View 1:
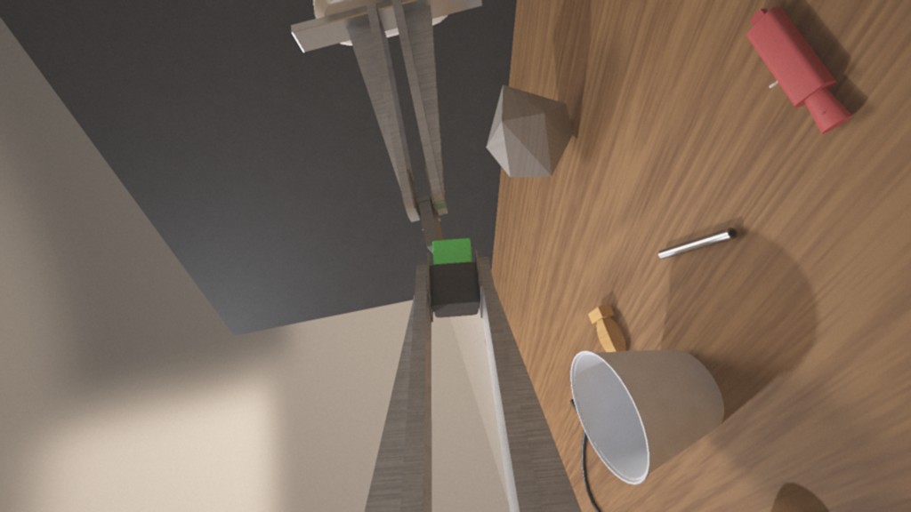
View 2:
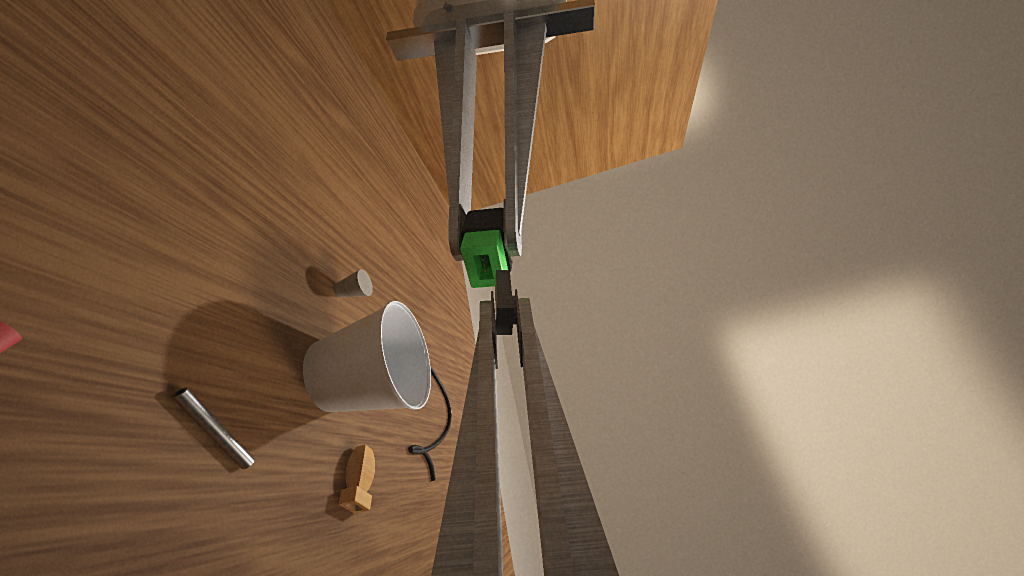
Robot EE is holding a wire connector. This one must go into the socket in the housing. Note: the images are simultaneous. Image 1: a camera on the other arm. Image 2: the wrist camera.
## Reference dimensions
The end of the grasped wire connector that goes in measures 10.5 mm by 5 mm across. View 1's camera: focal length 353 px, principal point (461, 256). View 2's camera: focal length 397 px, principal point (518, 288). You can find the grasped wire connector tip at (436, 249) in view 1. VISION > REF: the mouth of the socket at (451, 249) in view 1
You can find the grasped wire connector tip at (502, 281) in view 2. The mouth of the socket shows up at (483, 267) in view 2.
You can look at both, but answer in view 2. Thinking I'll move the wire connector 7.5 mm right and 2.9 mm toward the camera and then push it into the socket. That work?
No. That move goes the wrong way. Tilt the wire connector's back end 7° left and 2° away from the camera, pivoting on its tip. Twist it 12° counterclockwise, as seen from its back end. Move the wire connector 7.5 mm left and 2.9 mm toward the camera. Then push it straight in.

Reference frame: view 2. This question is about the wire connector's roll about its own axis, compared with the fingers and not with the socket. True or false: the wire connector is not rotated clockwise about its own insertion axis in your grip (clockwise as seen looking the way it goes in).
False

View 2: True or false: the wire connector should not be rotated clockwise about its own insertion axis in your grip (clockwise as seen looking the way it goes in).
True

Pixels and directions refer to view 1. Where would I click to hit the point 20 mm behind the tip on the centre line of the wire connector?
(427, 206)

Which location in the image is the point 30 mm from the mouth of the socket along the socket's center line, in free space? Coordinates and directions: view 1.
(447, 182)

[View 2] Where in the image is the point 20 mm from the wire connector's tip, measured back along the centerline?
(504, 318)

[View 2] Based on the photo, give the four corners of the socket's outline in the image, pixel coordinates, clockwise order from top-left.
(472, 255), (488, 254), (494, 278), (479, 280)

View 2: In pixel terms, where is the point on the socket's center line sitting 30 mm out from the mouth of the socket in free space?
(471, 326)

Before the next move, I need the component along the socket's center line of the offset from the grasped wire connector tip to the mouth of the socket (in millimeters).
2.3 mm

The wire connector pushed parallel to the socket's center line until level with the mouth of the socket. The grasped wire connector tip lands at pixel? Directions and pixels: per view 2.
(502, 277)

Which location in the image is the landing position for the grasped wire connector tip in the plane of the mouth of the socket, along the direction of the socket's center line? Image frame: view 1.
(436, 255)
